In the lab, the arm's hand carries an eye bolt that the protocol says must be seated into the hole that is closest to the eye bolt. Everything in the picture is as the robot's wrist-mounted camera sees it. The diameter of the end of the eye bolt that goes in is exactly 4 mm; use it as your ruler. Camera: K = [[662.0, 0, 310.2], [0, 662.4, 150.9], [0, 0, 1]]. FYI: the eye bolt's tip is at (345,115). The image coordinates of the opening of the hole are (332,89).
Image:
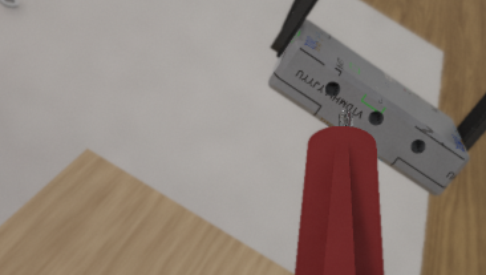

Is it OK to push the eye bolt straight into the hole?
No. Swing the eye bolt's tail end 13° nearer to the camera, pivoting on its tip. Shift the eye bolt 4.1 mm to the left. Then push it straight in.
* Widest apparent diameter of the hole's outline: 15 px
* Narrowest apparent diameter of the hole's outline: 15 px
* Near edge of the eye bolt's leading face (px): (345,109)
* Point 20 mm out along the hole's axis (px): (331,108)
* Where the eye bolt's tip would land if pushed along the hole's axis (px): (345,88)
